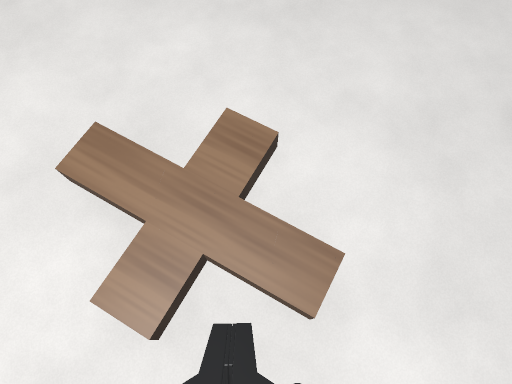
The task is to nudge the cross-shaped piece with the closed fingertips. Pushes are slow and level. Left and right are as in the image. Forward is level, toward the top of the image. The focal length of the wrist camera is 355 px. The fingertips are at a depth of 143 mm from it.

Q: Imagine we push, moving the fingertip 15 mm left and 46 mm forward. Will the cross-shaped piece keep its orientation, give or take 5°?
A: Yes

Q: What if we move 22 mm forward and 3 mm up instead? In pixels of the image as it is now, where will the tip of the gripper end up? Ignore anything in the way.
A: (233, 288)

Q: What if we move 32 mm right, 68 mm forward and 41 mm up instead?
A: (317, 144)
